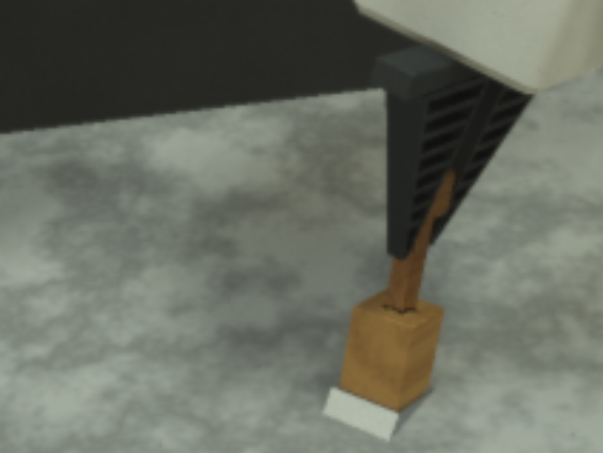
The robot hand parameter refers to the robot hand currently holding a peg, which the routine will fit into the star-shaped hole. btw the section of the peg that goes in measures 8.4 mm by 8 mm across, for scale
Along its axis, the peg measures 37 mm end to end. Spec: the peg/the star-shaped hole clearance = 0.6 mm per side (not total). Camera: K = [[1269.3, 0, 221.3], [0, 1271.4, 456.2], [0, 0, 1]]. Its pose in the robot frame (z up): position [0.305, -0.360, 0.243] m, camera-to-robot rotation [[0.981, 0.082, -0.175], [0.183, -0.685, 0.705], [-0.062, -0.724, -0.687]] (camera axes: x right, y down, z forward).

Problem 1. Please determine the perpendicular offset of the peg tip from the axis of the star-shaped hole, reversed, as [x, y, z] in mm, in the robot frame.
[0.0, -0.2, 0.1]
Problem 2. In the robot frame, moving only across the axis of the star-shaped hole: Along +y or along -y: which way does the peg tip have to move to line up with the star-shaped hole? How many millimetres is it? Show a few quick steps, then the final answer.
Move right ≈ 0.0 mm, along [0.99, -0.03, -0.11]
Move to the far side ≈ -0.3 mm, along [0.00, 0.97, -0.25]
y: 0.0 × -0.03 + -0.3 × 0.97 = -0.3 mm
=> 0.3 mm -y
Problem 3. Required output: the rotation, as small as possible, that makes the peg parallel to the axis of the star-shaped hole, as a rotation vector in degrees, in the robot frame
[0, 0, 0]
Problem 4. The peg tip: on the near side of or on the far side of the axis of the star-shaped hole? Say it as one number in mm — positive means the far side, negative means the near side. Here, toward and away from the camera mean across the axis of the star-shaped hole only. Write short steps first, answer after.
Tip at (399, 305), star-shaped hole at (399, 306)
Gap along the axis ≈ 0.2 mm
Pushed straight in, it lands at (399, 306)
Its miss has a component of 0.4 px to the far side
Scale that way ≈ 1.47 px/mm
Offset = 0.4 / 1.47 = 0.3 mm
=> 0.3
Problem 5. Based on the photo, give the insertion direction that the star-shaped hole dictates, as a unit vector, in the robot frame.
[-0.12, -0.25, -0.96]
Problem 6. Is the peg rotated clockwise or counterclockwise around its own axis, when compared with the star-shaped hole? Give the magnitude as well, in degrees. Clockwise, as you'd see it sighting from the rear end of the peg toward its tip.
Can't tell exactly from this view: somewhere between 9° clockwise and 33° counterclockwise. I'd look again from closer, or from another side.
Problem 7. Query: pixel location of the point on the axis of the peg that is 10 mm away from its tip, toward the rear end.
(406, 270)
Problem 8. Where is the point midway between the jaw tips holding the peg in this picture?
(410, 248)
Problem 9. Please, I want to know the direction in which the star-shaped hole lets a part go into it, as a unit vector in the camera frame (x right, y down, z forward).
[-0.10, 0.86, 0.51]
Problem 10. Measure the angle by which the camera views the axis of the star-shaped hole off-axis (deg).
67
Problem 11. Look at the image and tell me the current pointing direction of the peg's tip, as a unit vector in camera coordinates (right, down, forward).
[-0.11, 0.85, 0.51]
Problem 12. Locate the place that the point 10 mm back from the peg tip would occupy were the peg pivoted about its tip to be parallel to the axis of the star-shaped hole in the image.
(406, 270)
